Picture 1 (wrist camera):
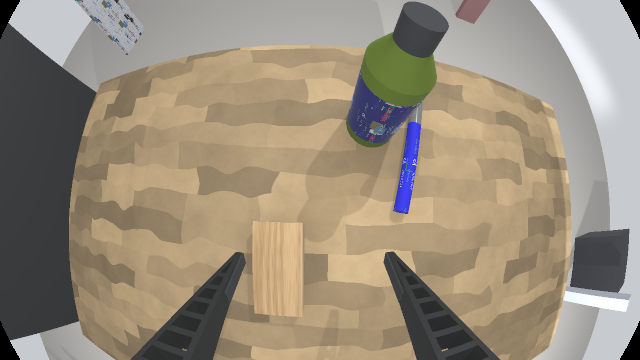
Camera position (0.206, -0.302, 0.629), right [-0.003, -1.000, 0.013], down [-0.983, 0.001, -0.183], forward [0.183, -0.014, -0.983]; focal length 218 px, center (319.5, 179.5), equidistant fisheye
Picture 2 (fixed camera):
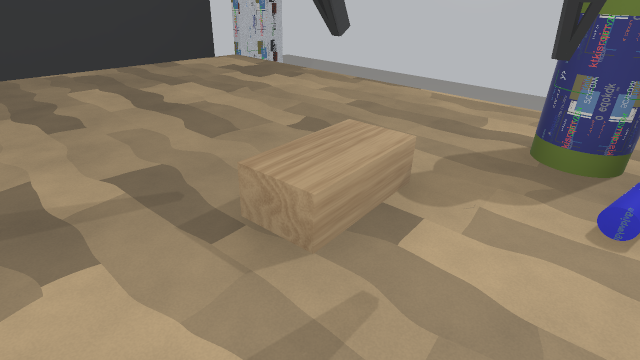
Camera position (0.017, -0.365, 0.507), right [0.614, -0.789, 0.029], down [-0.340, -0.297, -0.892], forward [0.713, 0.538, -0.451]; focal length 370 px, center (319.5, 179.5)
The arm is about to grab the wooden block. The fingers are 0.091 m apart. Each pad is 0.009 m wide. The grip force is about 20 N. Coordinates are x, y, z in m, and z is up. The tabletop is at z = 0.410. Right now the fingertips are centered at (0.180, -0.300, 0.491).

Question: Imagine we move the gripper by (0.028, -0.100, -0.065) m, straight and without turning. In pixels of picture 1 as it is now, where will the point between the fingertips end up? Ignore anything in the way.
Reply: (415, 214)

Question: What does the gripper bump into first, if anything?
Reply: Nothing

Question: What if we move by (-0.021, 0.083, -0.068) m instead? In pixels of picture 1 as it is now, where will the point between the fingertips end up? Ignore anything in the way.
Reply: (232, 263)

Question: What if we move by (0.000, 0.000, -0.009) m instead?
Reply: (314, 257)
